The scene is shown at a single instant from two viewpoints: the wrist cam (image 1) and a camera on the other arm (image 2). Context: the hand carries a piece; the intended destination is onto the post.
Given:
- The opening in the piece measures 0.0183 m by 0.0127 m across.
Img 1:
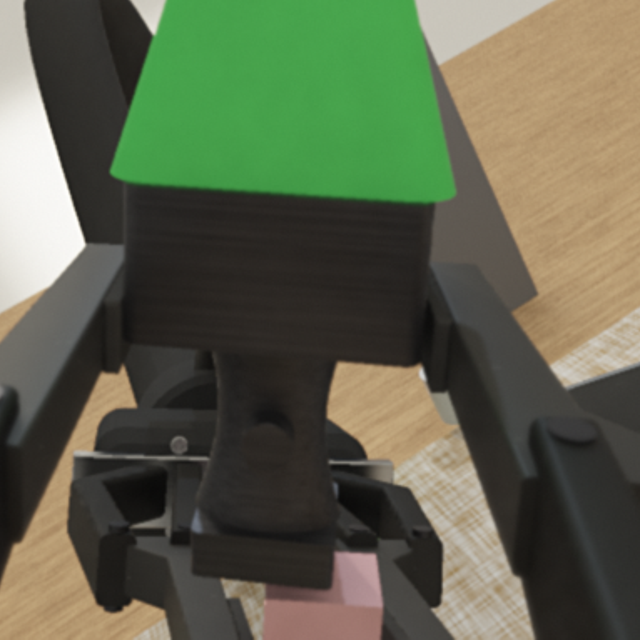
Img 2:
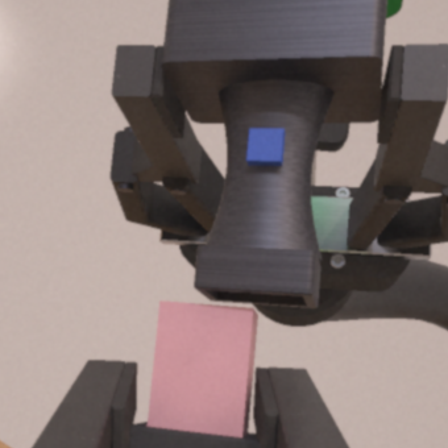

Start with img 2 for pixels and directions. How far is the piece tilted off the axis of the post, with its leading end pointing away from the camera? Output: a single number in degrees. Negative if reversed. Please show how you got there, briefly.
Leading end at (257, 298)
50 mm back along its center line: (278, 56)
If it were straight, that would be at (278, 52)
The difference has a component of 3.5 px farther from the camera
At about 2.28 px/mm, that's 3.5 / 2.28 = 1.5 mm
Its tail end leans asin(1.5 / 50) = 2° that way, so its leading end points closer to the camera
So: -2
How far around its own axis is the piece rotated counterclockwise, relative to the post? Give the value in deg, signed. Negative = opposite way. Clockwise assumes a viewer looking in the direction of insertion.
-4
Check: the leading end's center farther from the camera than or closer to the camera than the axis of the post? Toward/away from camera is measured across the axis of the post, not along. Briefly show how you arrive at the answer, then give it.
Img 2: leading end at (257, 298), post at (210, 307)
Img 1: leading end at (265, 549), post at (322, 576)
Let g be the gap along the axis, d the offset away from img 2's camera, and s the offset to the right in img 2
s ≈ 8.9 mm
In img 2 it looks 2.7 mm out along the axis: 1.0 g - 0.1 d = 2.7
In img 1 it looks 3.0 mm out along the axis: 0.8 g - 0.59 d - 0.12 s = 3.0
Solving: g = 2.3 mm, d = -3.7 mm
So: closer
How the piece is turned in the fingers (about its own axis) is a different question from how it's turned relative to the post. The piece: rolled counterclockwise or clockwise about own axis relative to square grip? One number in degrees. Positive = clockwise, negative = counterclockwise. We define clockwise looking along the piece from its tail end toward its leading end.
4
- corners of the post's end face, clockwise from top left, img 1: (267, 547), (375, 554), (382, 607), (264, 599)
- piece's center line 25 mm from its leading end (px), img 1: (272, 411)
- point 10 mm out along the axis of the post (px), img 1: (326, 520)
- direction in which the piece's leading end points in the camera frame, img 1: [-0.04, 0.97, 0.25]
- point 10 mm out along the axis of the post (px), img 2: (215, 258)
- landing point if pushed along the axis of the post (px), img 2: (256, 310)
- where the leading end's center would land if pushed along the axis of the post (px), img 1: (264, 561)
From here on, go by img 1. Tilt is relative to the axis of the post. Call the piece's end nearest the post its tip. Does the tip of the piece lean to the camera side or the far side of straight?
It leans to the far side, by 2°.
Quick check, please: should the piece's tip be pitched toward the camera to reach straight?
Yes
